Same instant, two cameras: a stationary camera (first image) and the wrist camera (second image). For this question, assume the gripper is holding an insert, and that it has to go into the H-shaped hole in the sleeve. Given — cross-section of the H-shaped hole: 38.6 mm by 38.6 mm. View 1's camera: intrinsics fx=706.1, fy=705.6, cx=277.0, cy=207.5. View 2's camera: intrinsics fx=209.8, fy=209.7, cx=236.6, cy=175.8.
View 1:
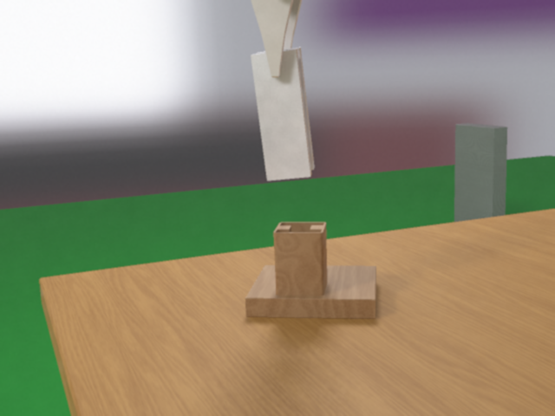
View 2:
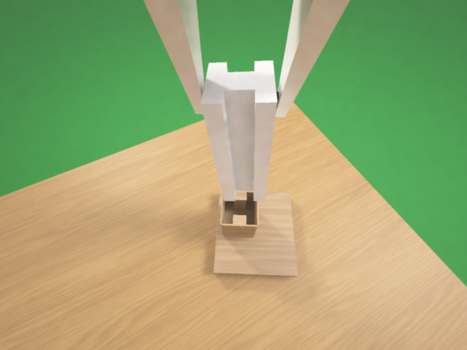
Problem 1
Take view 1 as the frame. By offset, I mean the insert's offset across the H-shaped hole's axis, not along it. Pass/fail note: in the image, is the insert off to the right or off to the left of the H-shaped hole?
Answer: Off to the left

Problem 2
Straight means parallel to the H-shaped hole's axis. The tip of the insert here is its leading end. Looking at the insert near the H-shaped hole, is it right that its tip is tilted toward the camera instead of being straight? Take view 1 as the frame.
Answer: No

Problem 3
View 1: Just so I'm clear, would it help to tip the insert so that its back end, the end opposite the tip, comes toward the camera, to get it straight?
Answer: No

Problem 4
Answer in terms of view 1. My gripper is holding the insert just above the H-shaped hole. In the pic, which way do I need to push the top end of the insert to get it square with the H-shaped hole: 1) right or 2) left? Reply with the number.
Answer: 1

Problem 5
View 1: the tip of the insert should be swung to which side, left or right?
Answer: left

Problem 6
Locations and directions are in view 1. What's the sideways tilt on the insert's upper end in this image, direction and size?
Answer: Left, 5°

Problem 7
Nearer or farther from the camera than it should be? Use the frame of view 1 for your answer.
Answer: farther

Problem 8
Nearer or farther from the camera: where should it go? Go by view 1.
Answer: nearer

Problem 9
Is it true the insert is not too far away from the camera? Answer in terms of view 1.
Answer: No
